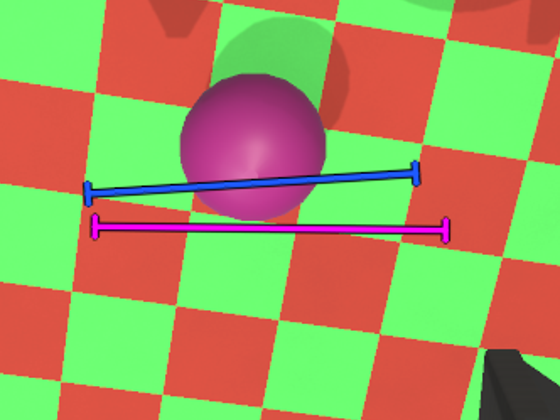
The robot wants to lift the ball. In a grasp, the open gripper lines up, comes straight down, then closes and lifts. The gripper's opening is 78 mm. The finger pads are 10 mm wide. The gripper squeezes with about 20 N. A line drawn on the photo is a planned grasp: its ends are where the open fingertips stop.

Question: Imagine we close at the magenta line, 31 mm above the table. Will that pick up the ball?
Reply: No
